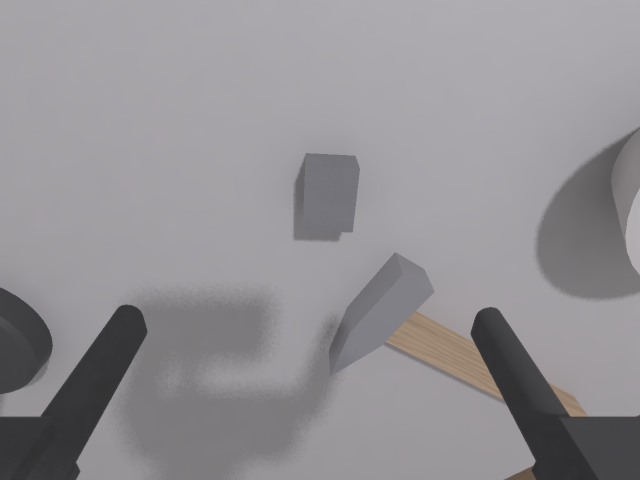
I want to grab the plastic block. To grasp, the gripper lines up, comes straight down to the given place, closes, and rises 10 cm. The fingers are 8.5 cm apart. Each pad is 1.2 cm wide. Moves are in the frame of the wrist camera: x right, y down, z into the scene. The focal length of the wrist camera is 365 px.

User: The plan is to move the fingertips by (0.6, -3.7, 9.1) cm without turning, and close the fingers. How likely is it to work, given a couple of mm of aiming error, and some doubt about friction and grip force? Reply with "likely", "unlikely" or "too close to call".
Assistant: too close to call

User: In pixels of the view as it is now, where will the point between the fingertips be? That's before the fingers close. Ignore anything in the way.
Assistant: (326, 209)

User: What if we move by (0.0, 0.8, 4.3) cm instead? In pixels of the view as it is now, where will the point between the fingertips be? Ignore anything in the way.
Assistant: (313, 318)

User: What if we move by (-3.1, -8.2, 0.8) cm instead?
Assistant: (202, 26)
